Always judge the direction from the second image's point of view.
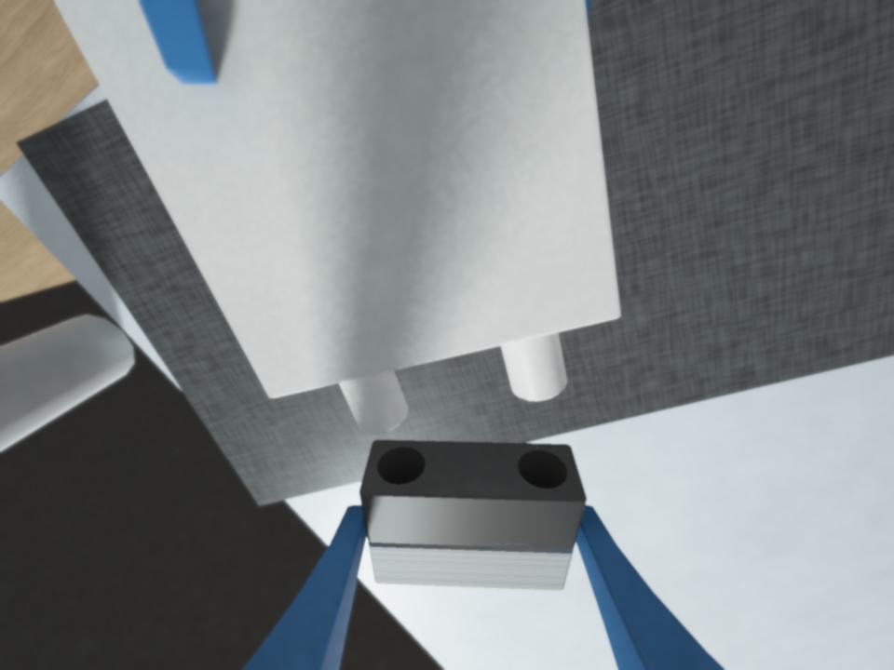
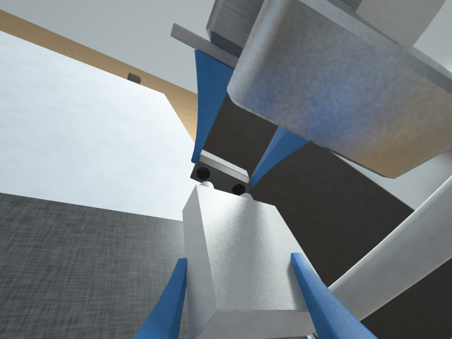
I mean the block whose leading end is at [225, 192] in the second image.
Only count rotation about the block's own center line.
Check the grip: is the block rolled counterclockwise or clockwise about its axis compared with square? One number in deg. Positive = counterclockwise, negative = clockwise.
-30
